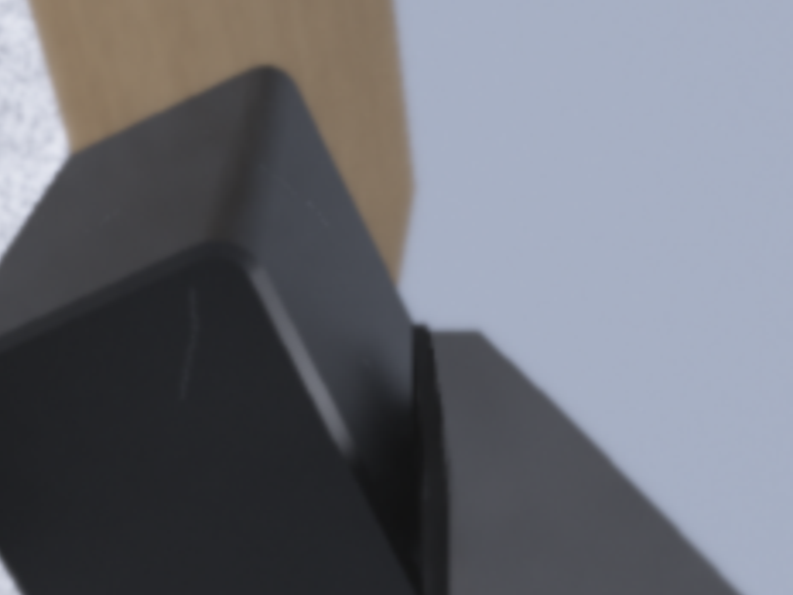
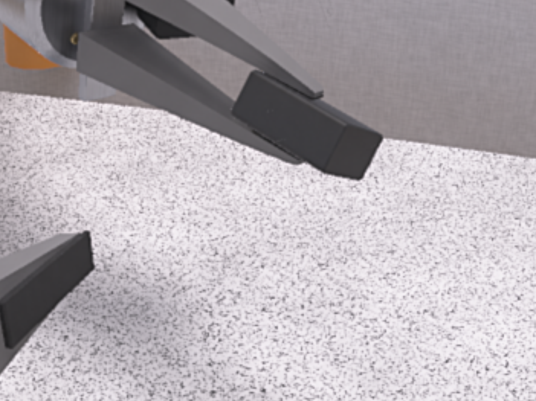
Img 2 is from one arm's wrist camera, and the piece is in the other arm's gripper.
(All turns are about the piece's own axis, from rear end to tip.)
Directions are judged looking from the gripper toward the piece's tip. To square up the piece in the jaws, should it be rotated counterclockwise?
No
